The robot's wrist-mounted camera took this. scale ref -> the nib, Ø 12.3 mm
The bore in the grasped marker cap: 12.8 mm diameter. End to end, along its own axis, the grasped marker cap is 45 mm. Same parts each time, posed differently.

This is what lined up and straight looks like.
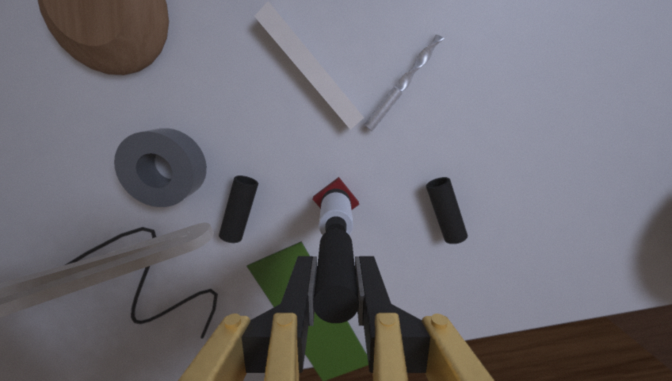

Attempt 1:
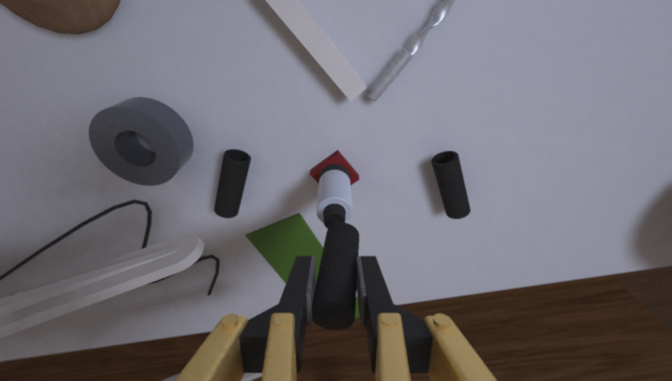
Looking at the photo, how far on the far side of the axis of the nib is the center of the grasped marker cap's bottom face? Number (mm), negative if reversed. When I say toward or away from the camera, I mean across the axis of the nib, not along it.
1

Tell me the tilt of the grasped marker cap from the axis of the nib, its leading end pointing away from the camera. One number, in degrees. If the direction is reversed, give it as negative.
0.1

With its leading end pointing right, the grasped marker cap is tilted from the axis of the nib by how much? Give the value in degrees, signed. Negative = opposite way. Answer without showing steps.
6.0
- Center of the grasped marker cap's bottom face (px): (342, 235)
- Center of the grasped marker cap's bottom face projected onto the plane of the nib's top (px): (342, 230)

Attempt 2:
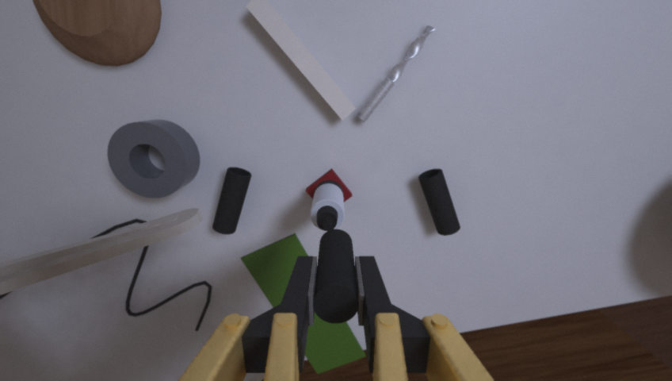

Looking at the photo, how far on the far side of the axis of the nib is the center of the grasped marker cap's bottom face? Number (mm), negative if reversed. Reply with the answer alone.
5

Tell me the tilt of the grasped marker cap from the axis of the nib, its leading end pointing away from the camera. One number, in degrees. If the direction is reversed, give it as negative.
0.0

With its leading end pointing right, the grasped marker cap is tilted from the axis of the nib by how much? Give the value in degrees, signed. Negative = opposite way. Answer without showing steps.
0.0
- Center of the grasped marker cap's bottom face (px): (335, 243)
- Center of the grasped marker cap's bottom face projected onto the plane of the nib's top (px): (335, 235)

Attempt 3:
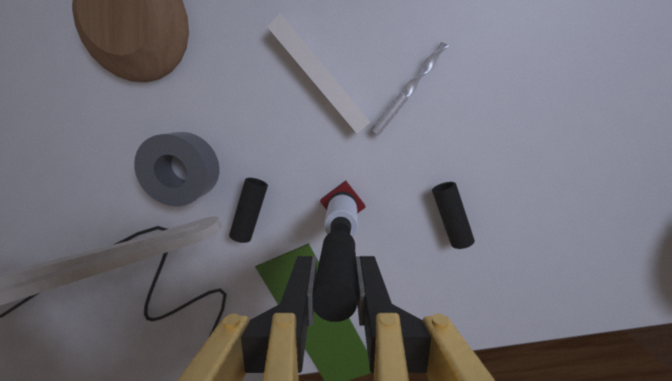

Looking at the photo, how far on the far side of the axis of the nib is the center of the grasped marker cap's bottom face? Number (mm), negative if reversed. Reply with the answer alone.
0

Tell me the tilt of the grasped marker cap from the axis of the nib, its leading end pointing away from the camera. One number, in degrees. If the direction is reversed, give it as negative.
0.0

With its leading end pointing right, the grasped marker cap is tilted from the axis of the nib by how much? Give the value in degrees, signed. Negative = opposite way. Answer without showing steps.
0.0
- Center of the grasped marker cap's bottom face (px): (339, 245)
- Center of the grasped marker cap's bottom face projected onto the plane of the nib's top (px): (339, 236)
